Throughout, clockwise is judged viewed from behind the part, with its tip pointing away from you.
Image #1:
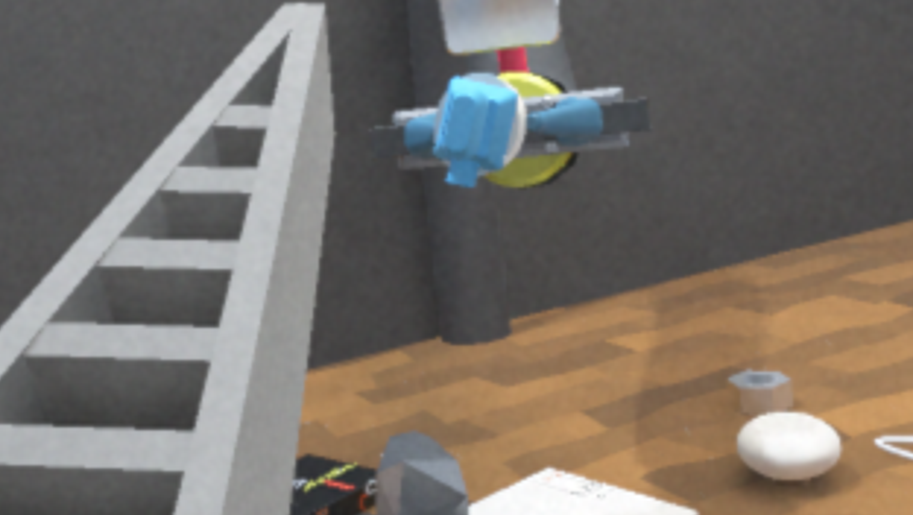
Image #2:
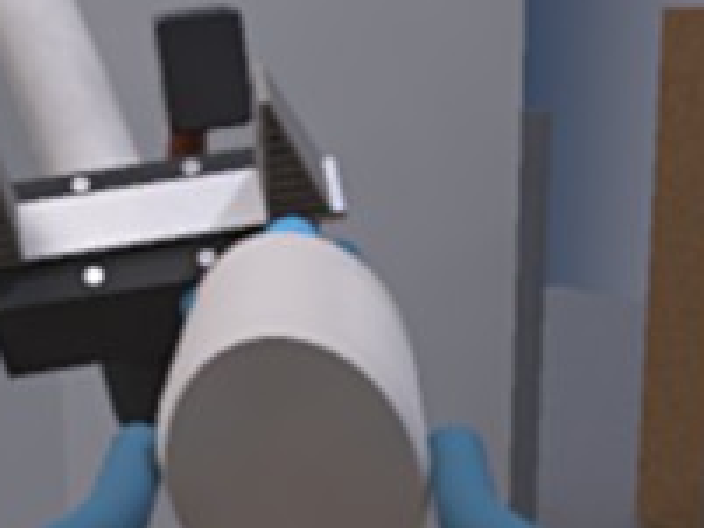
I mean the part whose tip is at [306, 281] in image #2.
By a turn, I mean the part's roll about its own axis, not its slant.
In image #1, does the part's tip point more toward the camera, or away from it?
toward
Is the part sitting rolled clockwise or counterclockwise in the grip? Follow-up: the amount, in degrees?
counterclockwise, 19.2°
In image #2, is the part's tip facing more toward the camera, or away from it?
away
